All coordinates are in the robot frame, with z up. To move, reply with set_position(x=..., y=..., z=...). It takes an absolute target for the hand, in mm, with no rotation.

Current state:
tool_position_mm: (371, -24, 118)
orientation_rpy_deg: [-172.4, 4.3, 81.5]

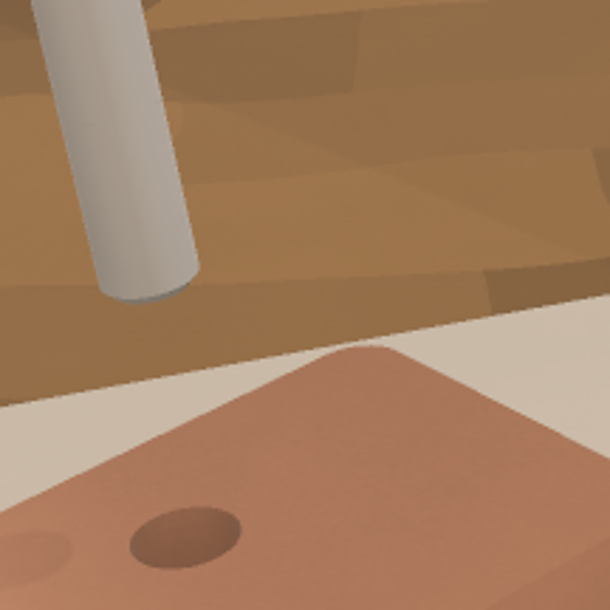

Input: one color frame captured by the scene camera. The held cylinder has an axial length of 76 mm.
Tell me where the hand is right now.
(371, -24, 118)
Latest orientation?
[-172.4, 4.3, 81.5]
